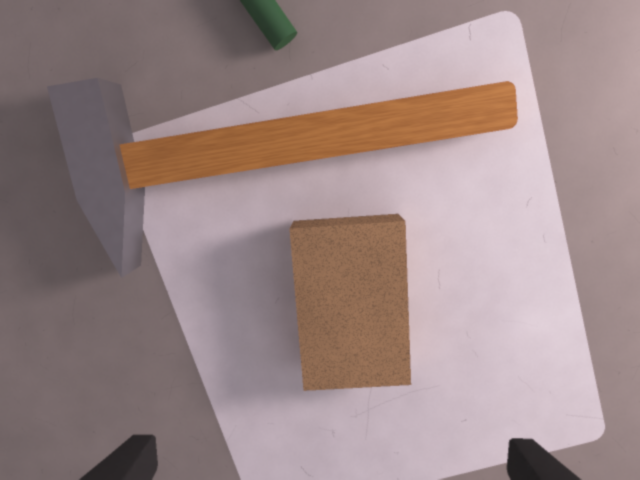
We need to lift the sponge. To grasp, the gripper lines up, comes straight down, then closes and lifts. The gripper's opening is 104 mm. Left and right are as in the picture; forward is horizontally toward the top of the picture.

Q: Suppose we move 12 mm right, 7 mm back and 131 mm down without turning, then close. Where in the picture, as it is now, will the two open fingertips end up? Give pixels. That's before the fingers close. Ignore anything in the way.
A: [261, 314] and [441, 315]

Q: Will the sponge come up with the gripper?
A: No

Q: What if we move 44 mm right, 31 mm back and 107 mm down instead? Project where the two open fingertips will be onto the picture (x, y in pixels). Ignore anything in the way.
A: [315, 372] and [510, 373]

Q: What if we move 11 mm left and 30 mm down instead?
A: [155, 396] and [444, 399]
